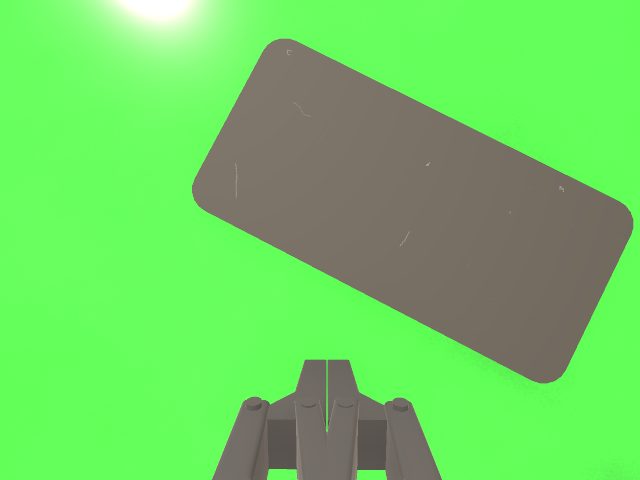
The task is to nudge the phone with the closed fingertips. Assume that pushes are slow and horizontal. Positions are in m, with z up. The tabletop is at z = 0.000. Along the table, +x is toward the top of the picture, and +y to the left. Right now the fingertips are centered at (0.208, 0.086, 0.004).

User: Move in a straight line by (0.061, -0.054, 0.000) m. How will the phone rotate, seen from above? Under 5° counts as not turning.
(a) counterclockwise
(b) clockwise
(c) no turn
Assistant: a

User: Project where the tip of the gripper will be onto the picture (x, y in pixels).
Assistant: (477, 206)
